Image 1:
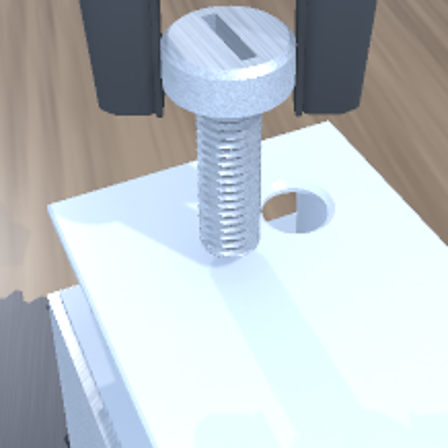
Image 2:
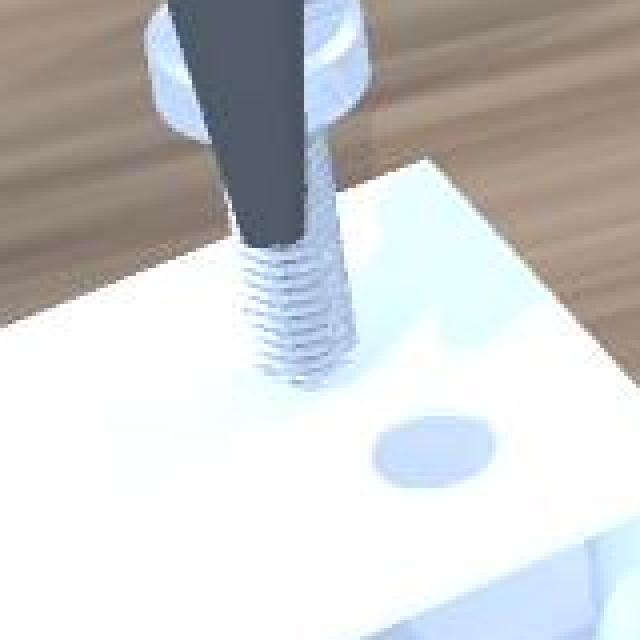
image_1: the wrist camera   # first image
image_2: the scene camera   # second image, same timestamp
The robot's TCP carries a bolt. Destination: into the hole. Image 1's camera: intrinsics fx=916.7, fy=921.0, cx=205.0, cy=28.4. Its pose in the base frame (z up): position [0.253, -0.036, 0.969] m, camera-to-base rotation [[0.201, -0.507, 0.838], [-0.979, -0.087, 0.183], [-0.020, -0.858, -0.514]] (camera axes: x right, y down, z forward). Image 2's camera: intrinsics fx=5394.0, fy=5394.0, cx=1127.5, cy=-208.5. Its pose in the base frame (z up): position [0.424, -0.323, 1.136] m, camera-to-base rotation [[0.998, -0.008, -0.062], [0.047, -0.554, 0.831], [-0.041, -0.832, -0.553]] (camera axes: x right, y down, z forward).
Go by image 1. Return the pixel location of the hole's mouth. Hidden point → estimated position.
(294, 205)

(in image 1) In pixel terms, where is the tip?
(229, 237)

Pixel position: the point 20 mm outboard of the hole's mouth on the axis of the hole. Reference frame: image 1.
(299, 84)

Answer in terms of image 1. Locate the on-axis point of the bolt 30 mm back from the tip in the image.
(228, 36)

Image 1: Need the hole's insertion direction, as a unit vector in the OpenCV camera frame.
[0.02, 0.86, 0.51]

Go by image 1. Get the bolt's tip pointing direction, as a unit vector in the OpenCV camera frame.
[0.02, 0.86, 0.51]

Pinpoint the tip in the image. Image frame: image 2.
(305, 349)

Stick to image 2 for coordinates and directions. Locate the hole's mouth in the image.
(433, 439)

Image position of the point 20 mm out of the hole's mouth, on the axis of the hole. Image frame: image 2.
(401, 221)

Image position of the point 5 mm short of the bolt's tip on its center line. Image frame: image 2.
(297, 296)

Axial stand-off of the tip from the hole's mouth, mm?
2.5 mm

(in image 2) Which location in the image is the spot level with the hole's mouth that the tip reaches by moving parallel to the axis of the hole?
(309, 376)

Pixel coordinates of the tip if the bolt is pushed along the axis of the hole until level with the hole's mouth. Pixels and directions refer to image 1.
(229, 252)

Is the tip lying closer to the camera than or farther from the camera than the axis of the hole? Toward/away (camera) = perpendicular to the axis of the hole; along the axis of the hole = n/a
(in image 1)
Closer

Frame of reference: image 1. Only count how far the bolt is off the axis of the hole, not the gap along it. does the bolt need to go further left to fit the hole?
no

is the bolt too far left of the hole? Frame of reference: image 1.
yes

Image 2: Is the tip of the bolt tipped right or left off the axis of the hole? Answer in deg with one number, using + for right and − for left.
0

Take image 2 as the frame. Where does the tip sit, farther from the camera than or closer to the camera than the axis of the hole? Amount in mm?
Farther, 9.6 mm

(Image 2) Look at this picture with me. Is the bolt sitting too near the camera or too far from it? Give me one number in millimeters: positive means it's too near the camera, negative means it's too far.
-9.6 mm
